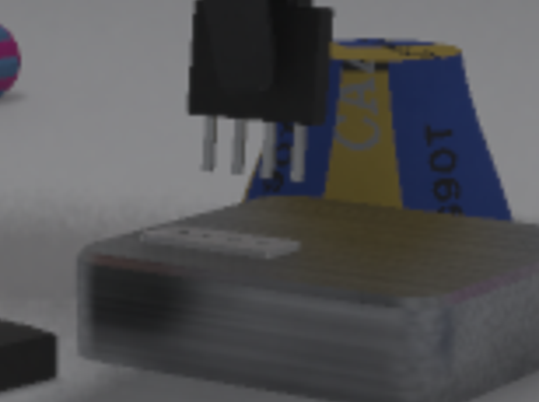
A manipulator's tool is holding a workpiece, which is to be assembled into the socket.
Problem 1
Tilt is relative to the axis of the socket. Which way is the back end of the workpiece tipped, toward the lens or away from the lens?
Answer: Away from the lens

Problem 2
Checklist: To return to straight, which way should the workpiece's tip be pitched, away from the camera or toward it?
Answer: The tip should be pitched 4.9° away from the camera.

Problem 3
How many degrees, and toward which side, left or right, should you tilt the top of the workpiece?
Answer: 3.6 degrees, left

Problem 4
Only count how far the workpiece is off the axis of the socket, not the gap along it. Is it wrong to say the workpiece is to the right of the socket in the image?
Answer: No

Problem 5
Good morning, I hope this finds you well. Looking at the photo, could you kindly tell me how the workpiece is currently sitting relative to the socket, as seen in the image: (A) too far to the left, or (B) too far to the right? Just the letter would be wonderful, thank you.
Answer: B

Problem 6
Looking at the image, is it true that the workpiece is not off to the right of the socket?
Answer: No
